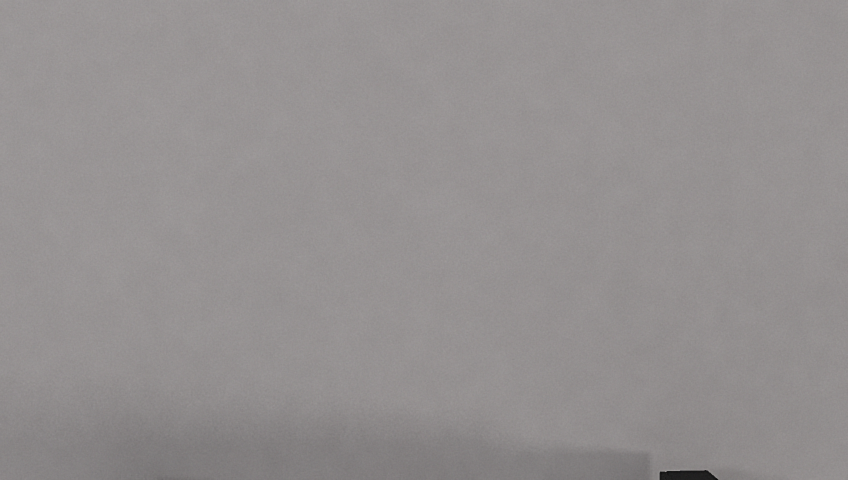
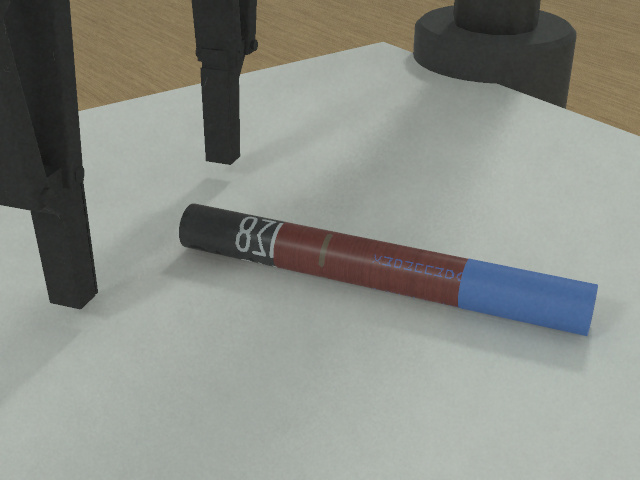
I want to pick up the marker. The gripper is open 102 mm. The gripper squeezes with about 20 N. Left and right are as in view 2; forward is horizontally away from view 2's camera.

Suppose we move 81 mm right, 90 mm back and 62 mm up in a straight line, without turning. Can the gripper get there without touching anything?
Yes.
